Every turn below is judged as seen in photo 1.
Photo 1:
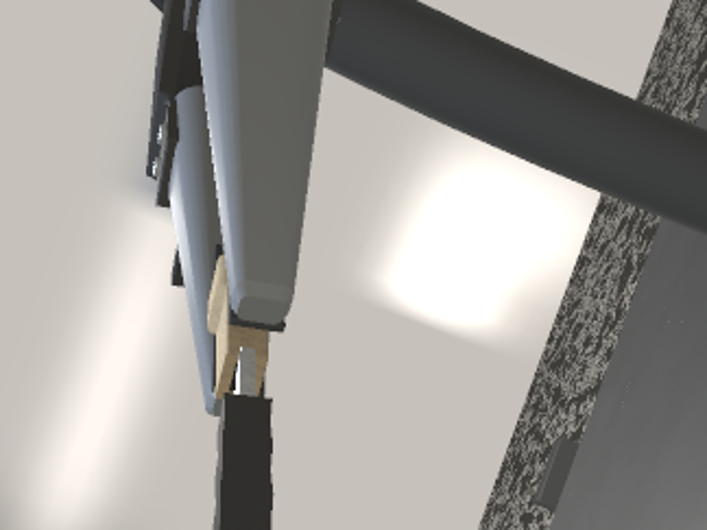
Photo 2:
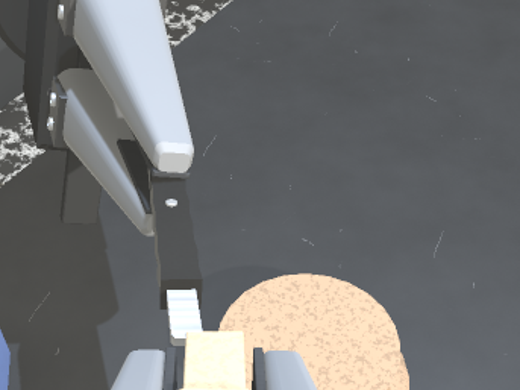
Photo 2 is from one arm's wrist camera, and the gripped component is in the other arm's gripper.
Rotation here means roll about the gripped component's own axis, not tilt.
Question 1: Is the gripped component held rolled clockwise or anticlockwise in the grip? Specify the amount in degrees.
Clockwise, 9 degrees

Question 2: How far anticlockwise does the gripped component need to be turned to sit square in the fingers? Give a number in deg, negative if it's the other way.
9

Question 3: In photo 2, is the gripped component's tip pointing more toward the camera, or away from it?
Toward
